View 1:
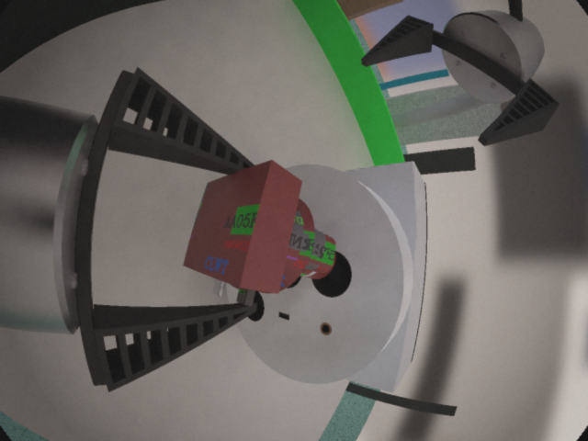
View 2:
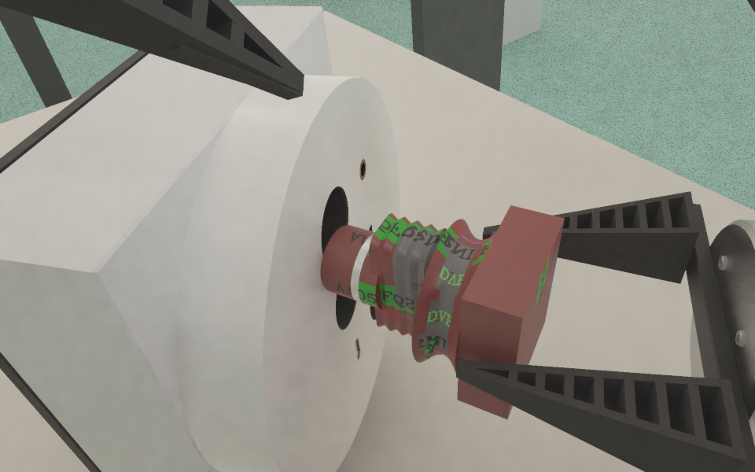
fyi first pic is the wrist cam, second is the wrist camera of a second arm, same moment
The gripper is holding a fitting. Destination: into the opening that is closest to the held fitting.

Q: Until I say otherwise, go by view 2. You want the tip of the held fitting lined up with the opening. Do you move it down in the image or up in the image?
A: Up

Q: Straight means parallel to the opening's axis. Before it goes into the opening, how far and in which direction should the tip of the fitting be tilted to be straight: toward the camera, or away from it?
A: 8° toward the camera

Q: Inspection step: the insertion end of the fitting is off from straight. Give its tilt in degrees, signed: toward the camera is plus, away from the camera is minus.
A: -8°

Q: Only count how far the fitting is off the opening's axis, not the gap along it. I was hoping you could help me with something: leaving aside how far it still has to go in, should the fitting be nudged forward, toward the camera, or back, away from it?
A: back

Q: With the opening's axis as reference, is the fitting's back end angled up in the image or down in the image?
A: Down

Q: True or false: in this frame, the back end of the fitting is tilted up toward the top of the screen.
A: False
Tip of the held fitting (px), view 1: (319, 259)
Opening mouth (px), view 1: (330, 274)
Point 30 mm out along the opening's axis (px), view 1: (304, 277)
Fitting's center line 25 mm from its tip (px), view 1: (297, 251)
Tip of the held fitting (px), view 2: (338, 257)
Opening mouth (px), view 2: (335, 226)
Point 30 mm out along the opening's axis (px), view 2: (404, 233)
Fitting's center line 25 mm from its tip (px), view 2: (391, 274)
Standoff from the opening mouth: 3.1 mm
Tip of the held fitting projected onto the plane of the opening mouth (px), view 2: (331, 256)
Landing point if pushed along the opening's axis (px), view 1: (321, 259)
